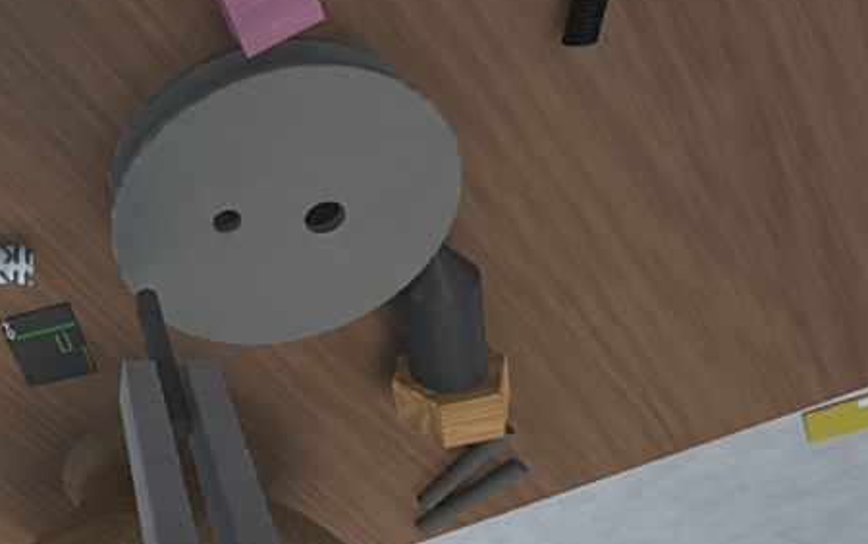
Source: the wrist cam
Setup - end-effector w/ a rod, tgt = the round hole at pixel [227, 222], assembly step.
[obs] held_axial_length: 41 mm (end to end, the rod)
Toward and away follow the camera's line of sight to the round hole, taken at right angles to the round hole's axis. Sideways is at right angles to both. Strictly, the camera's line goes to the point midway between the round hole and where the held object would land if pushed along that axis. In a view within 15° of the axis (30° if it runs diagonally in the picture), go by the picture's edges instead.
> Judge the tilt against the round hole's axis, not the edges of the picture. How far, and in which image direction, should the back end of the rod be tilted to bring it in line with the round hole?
2° to the left
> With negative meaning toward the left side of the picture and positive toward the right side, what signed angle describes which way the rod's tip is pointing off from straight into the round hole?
-2°
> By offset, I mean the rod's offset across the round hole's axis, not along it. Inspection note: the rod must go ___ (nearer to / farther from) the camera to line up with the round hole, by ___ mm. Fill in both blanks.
Nearer to, 8 mm
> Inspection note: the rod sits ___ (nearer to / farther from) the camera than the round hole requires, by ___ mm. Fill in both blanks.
Farther from, 8 mm
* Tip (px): [145, 297]
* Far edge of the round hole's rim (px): [230, 233]
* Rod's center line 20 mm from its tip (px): [160, 355]
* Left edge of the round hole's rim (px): [213, 226]
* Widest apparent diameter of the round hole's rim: 29 px
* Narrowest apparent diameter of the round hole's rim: 22 px
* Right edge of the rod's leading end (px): [157, 294]
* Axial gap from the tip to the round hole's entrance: 9 mm
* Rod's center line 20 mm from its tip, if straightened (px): [156, 355]
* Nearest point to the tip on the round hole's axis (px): [236, 245]
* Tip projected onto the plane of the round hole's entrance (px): [141, 274]
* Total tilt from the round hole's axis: 2 deg
